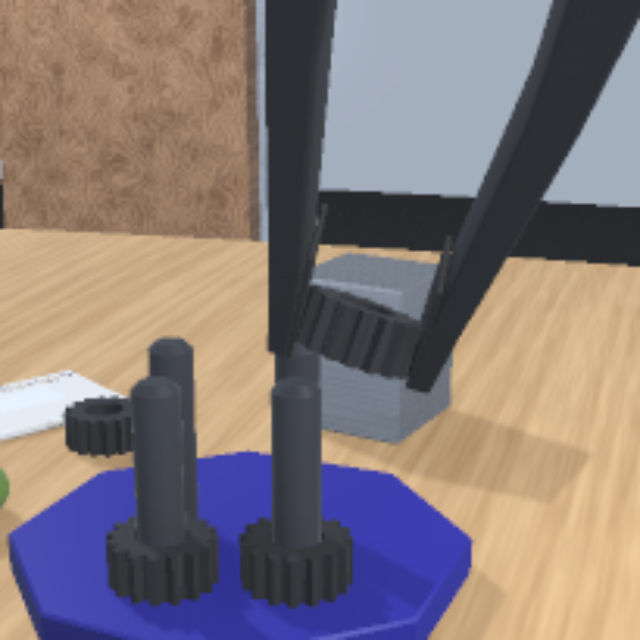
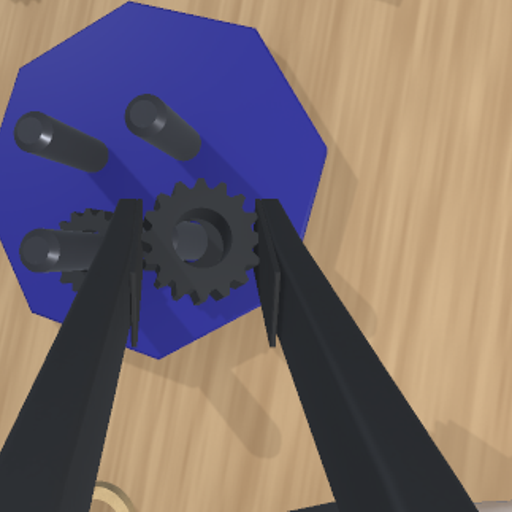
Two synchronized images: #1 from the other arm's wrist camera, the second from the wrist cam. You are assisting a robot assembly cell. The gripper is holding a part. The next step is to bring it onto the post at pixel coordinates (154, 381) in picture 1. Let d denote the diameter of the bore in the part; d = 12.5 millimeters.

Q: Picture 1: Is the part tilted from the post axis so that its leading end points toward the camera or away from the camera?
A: toward
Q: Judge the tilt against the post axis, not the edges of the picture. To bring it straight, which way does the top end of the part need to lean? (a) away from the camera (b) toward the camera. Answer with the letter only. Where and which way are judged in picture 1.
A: b
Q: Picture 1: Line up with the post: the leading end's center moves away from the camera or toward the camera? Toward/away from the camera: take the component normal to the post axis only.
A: away
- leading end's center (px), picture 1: (349, 357)
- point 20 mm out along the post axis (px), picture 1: (151, 289)
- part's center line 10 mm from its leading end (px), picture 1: (365, 311)
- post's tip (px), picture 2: (35, 250)
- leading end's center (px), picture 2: (195, 246)
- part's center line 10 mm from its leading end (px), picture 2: (201, 238)
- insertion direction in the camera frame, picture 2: [0.23, 0.16, 0.96]
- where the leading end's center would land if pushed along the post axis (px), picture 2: (201, 246)
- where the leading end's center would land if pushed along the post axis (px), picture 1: (348, 385)
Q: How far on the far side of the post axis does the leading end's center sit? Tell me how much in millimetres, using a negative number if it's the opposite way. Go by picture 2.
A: -41.3
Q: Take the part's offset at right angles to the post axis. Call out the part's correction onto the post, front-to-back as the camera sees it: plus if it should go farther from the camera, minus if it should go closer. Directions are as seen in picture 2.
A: +41.3 mm
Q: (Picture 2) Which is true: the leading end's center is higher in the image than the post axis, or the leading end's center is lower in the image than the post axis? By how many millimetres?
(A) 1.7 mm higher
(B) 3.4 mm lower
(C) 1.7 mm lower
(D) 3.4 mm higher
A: A
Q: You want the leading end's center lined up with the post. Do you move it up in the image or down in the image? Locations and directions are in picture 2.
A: down
